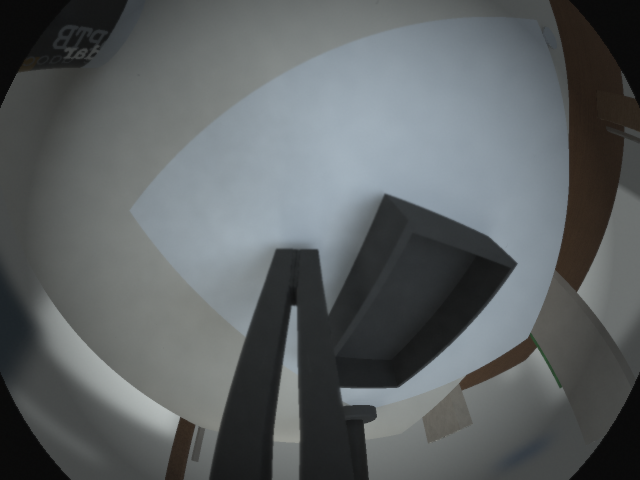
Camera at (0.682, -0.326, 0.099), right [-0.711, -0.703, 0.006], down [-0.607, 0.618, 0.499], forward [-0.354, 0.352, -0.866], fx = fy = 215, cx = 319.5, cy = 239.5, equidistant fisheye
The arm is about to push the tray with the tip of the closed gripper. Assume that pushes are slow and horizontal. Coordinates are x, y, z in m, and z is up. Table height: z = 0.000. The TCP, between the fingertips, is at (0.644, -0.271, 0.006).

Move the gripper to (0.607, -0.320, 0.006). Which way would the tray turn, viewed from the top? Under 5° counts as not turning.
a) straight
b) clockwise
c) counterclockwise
b

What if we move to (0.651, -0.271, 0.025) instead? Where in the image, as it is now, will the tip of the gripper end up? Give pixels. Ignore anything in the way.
(283, 276)

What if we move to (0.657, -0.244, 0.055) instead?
(224, 346)

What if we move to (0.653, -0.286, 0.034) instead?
(300, 267)

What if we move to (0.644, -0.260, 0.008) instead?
(284, 274)
